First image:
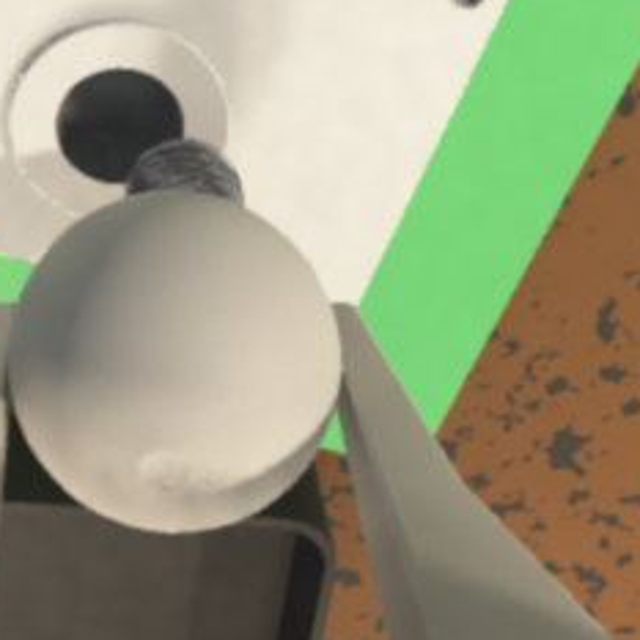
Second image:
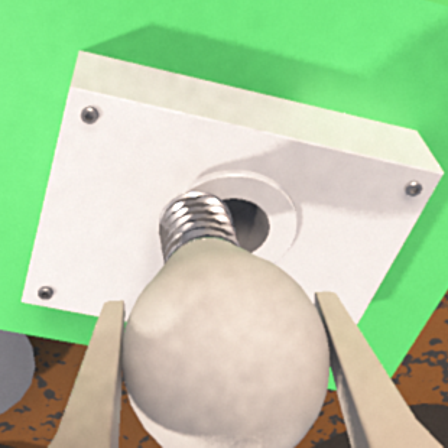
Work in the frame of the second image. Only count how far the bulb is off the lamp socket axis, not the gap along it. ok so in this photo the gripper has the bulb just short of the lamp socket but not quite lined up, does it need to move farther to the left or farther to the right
farther to the right
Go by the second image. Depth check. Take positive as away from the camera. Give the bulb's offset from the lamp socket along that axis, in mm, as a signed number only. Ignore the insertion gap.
-8.0
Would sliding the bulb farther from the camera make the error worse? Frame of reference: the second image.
No
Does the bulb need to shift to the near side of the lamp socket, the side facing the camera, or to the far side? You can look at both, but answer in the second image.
far
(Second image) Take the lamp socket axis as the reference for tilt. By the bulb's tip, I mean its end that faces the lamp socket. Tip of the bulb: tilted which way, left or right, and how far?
5° to the left
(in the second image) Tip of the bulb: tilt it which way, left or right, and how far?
5° to the right
